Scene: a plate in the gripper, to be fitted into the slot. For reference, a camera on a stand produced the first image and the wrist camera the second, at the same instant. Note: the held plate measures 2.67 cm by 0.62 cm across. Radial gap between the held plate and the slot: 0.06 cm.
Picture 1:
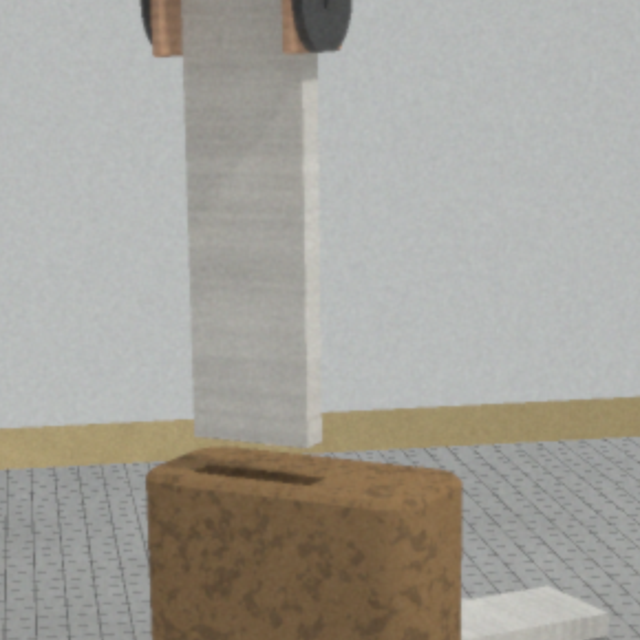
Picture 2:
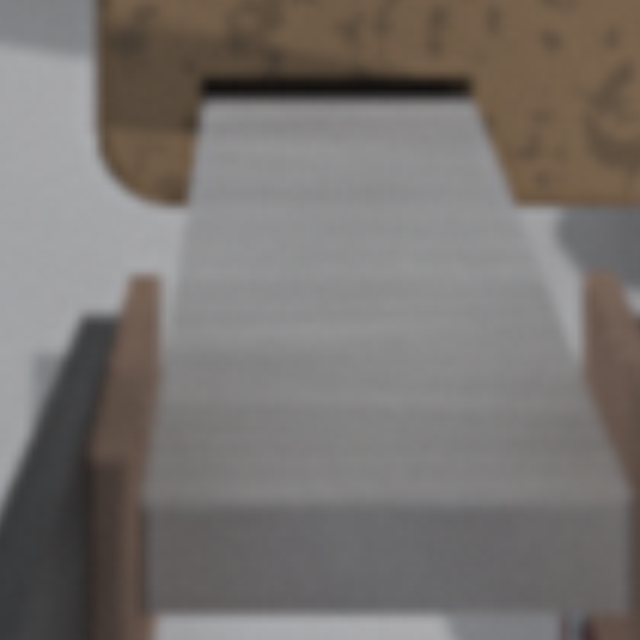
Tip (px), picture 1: (257, 439)
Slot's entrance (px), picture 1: (258, 474)
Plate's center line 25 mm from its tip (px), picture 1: (254, 319)
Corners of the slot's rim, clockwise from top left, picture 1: (191, 471), (209, 464), (326, 477), (309, 485)
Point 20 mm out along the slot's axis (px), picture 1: (256, 379)
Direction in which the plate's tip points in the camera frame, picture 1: [0.04, 0.97, 0.26]
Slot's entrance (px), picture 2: (336, 112)
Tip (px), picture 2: (338, 130)
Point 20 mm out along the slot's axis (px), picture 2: (342, 162)
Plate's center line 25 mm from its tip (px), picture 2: (346, 198)
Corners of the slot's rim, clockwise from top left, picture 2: (201, 77), (471, 77), (470, 147), (201, 148)
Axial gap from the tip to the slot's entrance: 0.0075 m
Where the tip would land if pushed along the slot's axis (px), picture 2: (336, 112)
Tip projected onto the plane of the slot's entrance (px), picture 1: (258, 474)
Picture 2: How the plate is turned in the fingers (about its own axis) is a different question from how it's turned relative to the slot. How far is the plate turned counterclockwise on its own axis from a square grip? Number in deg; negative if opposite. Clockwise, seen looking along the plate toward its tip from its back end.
0
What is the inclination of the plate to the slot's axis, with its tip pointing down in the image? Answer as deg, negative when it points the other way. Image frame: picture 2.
0
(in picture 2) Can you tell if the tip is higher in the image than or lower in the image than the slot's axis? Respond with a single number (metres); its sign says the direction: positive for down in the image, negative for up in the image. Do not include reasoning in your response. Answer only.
0.0000
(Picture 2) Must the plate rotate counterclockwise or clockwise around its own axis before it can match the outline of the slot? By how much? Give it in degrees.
0°
